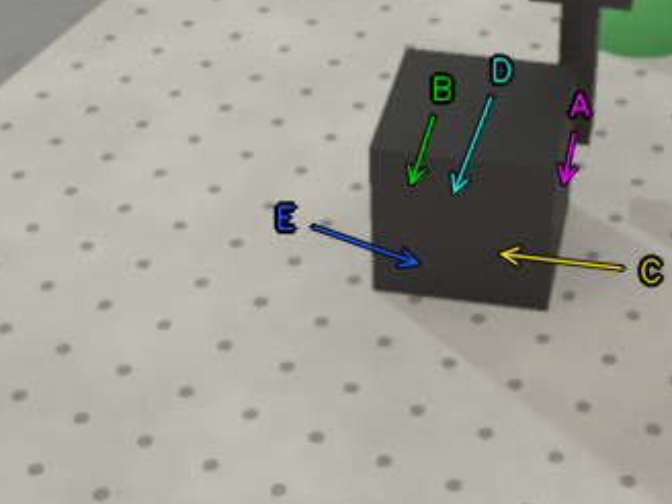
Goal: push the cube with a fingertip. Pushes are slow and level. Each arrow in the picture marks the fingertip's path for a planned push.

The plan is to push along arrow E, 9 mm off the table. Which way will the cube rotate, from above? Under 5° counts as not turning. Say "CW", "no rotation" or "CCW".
CCW
